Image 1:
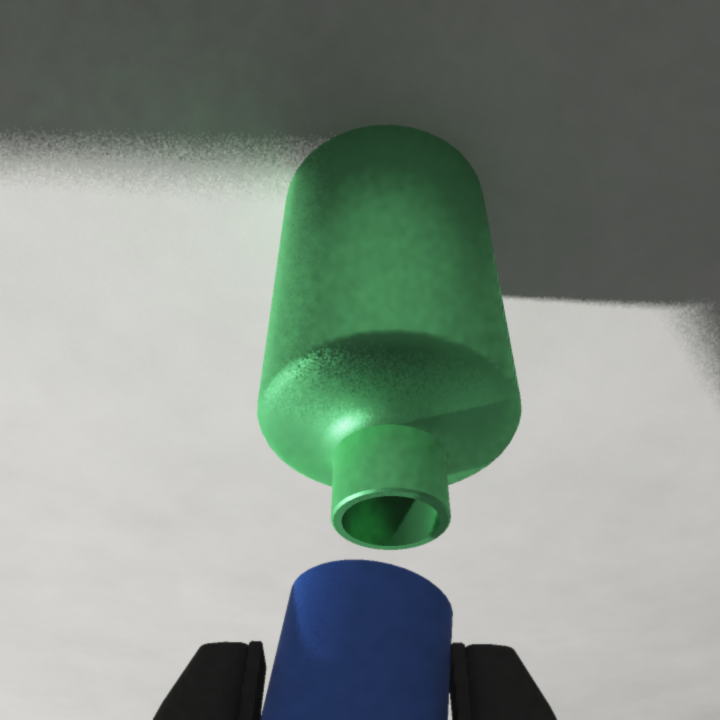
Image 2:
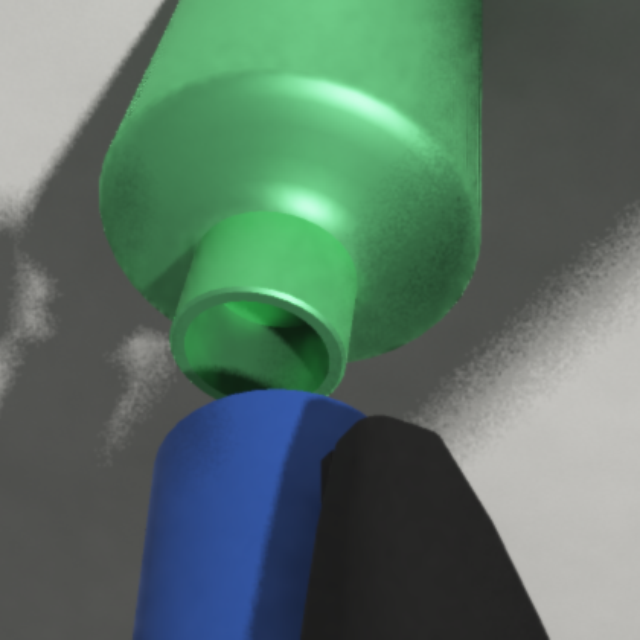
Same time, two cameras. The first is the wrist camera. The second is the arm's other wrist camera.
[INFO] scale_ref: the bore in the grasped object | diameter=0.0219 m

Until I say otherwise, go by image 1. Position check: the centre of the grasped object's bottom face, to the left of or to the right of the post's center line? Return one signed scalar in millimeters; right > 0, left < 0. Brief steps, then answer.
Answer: Leading end at x=370, y=605, post at x=390, y=522
Gap along the axis ≈ 16.5 mm
Pushed straight on, it lands at x=371, y=510
Its miss has a component of 19.6 px left
Scale that way ≈ 5.86 px/mm
Offset = 19.6 / 5.86 = 3.3 mm
So: -3.3

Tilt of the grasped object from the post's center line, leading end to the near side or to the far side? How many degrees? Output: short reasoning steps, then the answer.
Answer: Leading end at x=370, y=605
10 mm back along its center line: x=362, y=669
If it were straight, that would be at x=370, y=673
The difference has a component of 2.8 px to the near side
At about 2.49 px/mm, that's 2.8 / 2.49 = 1.1 mm
Its rear end leans asin(1.1 / 10) = 6° that way, so its leading end points to the far side
So: 6° to the far side

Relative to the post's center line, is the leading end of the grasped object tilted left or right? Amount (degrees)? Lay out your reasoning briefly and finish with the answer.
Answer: Leading end at x=370, y=605
10 mm back along its center line: x=362, y=669
If it were straight, that would be at x=370, y=673
The difference has a component of 8.8 px left
At about 6.99 px/mm, that's 8.8 / 6.99 = 1.3 mm
Its rear end leans asin(1.3 / 10) = 7° that way, so its leading end points right
So: 7° right

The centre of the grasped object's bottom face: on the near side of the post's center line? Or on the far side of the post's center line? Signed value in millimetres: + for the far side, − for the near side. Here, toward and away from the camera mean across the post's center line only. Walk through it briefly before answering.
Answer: Image 1: leading end at x=370, y=605, post at x=390, y=522
Image 2: leading end at x=276, y=475, post at x=256, y=354
Let g be the gap along the axis, d the offset away from image 1's camera, and s the offset to the right in image 1
s ≈ -3.3 mm
In image 1 it looks 12.4 mm out along the axis: 0.87 g + 0.5 d + 0.01 s = 12.4
In image 2 it looks 4.8 mm across the axis (right is positive): -0.96 d - 0.29 s = 4.8
Solving: g = 16.6 mm, d = -4.0 mm
So: -4.0
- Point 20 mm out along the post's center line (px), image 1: x=393, y=638
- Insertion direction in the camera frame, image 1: [0.01, -0.74, 0.68]
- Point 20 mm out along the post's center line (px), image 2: x=221, y=505
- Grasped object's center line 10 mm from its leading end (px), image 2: x=276, y=562
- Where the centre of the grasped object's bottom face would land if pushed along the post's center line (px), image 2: x=299, y=352

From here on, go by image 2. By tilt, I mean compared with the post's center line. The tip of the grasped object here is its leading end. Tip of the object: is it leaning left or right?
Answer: Left.
